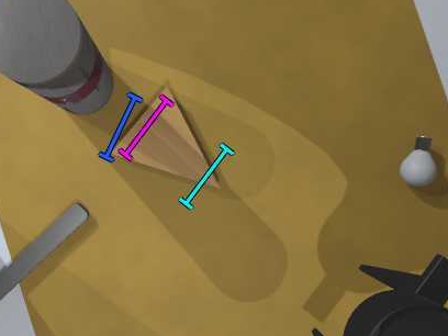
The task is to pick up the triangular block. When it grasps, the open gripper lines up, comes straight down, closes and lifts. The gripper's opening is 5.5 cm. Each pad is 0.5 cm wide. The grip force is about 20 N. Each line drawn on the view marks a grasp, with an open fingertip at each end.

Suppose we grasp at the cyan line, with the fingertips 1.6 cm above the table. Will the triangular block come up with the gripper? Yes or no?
Yes
